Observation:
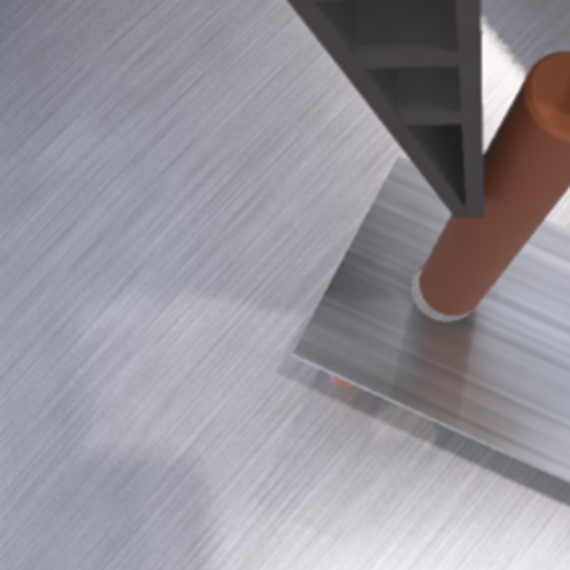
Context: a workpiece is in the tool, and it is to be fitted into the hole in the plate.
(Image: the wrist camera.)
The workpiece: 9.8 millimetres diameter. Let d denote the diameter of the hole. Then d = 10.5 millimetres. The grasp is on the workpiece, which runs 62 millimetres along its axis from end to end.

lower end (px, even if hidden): [451, 284]
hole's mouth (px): [446, 288]
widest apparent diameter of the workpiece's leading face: 59 px
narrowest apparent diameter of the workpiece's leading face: 55 px
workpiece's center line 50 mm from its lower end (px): [542, 145]
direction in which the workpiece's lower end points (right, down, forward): [-0.17, 0.24, 0.96]
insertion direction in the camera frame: [-0.05, 0.32, 0.95]
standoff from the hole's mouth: 3.4 mm
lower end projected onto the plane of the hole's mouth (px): [449, 293]
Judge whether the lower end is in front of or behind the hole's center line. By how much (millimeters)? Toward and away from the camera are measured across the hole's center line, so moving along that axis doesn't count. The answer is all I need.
in front, 0.6 mm
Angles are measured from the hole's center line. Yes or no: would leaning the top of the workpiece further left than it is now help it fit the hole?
yes
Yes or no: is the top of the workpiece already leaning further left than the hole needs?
no
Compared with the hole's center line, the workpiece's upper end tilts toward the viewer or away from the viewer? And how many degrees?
toward, 4 degrees
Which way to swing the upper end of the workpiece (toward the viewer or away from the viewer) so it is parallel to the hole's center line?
away
